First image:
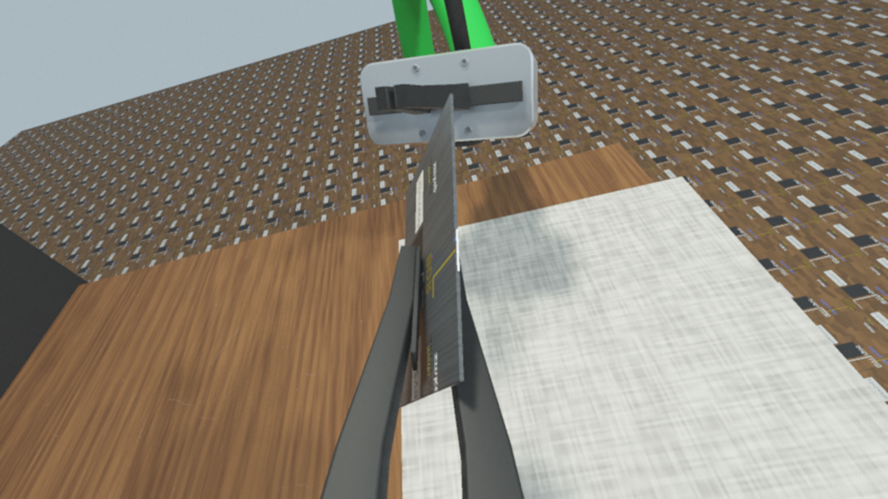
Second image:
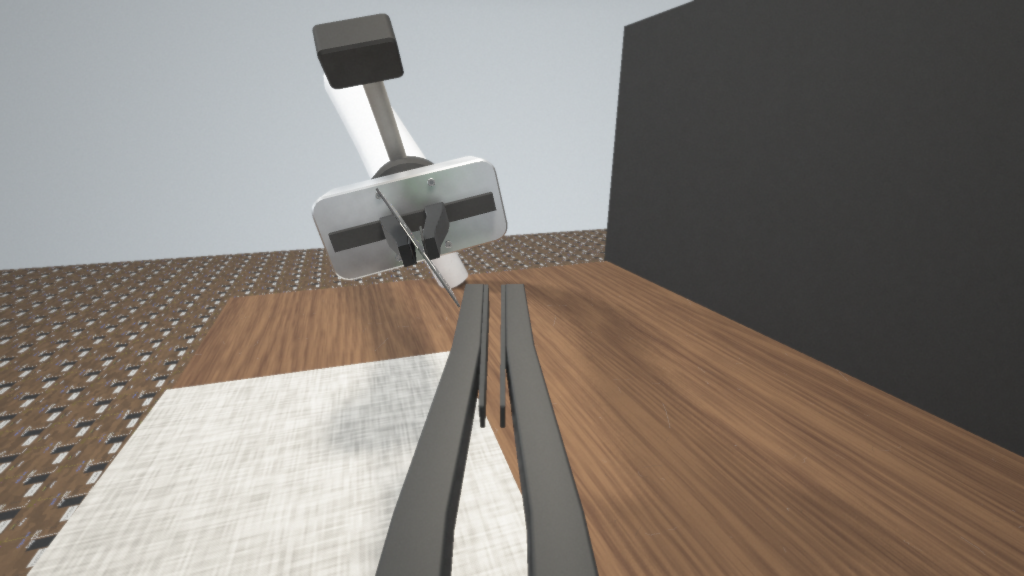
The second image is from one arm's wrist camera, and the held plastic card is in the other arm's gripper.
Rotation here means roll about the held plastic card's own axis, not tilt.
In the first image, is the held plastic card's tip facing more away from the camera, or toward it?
away
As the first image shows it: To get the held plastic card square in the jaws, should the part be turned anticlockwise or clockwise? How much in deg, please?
anticlockwise, 19°
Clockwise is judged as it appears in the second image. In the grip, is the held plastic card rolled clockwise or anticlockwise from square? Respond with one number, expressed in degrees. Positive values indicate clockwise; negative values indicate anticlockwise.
-19
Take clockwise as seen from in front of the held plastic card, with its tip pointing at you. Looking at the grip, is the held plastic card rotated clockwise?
no
